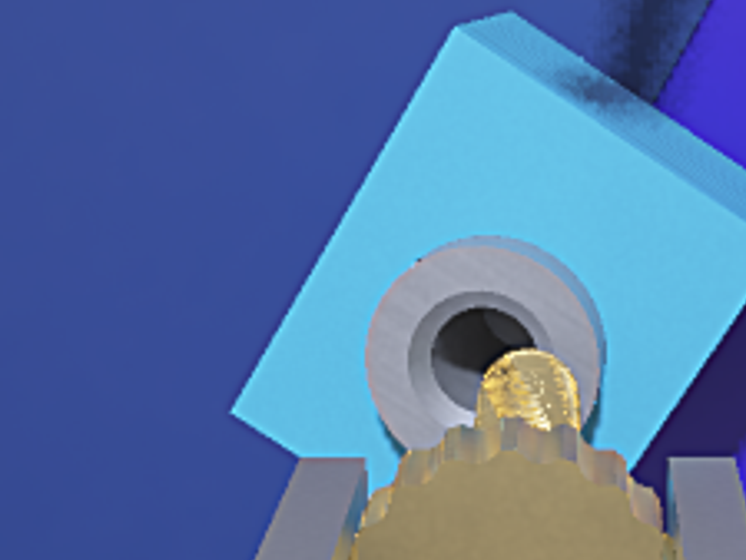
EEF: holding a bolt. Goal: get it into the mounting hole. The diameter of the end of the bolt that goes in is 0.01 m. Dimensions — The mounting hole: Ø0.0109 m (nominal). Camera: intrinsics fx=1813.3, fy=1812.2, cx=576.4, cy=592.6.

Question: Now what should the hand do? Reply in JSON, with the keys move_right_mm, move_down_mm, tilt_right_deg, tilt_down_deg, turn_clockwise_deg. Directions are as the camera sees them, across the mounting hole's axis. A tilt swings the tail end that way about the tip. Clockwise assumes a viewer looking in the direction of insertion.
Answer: {"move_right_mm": -5.2, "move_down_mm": -2.4, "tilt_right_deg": -7, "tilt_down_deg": -2, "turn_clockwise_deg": 0}
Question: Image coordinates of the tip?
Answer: [529, 397]
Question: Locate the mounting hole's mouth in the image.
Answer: [481, 365]
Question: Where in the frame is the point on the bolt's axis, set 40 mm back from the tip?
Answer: [517, 543]
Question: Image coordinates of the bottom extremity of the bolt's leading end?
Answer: [530, 444]
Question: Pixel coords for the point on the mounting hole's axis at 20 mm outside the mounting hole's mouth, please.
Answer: [443, 415]
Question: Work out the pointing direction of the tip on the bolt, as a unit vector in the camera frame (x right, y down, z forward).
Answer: [0.00, -0.38, 0.92]
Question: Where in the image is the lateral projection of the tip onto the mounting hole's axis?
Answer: [476, 371]
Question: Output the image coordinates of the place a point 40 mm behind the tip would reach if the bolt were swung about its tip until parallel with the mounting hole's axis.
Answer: [455, 521]
